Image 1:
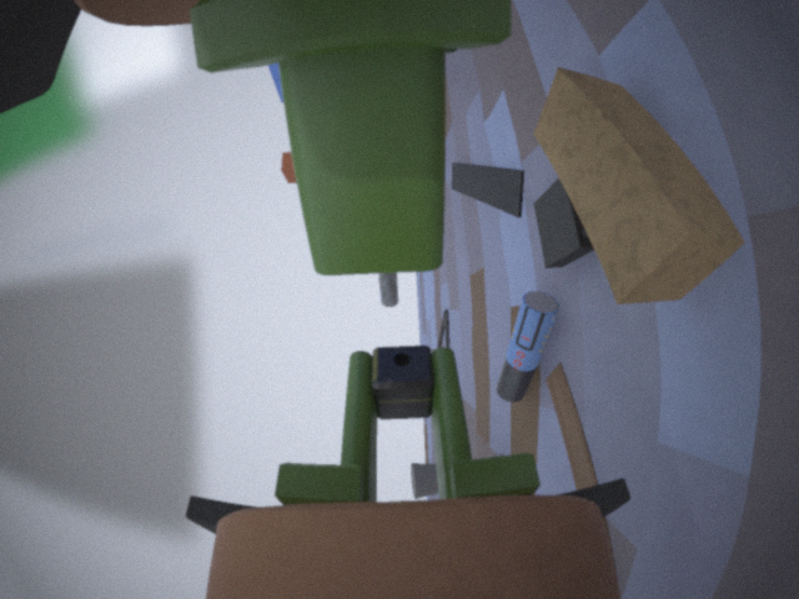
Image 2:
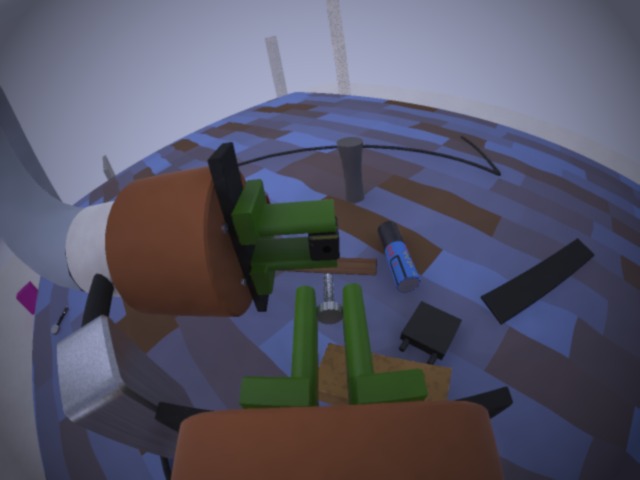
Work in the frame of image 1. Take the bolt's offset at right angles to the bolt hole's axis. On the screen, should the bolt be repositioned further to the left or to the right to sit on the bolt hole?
It should be repositioned further to the right.
